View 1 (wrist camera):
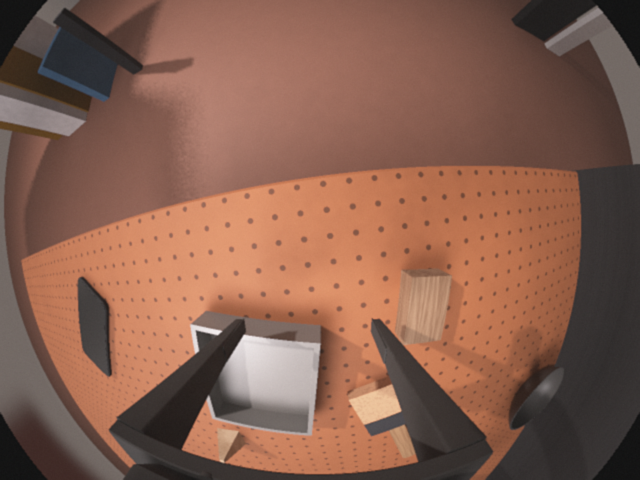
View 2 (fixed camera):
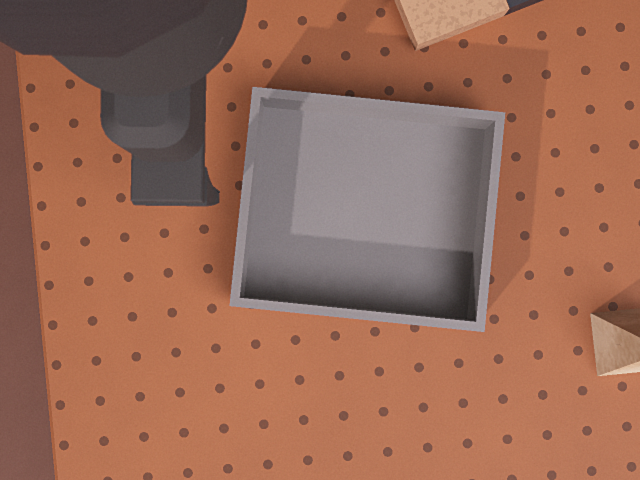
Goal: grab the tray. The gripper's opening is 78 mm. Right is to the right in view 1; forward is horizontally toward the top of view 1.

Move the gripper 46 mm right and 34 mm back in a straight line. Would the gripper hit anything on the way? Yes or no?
No
